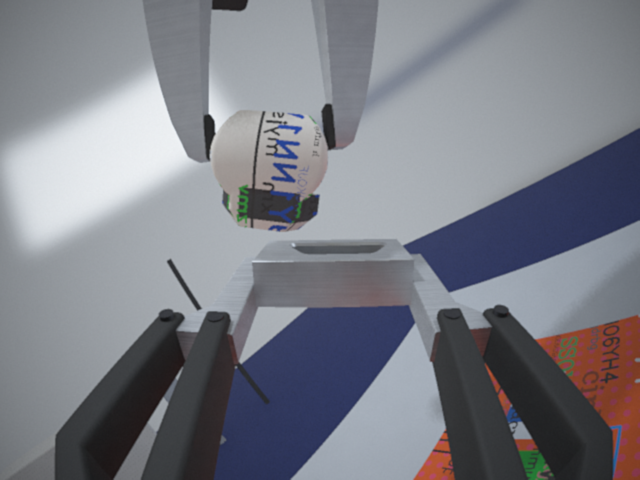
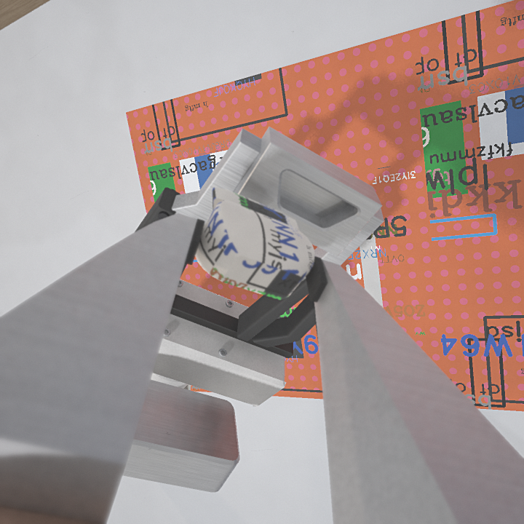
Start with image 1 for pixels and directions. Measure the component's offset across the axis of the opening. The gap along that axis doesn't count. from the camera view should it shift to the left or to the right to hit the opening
to the right

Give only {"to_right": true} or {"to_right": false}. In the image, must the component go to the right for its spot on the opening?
{"to_right": true}

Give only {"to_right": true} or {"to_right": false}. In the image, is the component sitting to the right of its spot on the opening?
{"to_right": false}

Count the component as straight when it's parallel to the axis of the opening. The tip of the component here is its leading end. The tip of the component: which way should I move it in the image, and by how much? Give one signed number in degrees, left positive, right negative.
-8.6°

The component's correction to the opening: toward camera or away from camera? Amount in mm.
Away from camera, 7.1 mm.

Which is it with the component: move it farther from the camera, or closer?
Move it farther from the camera, 7.1 mm.
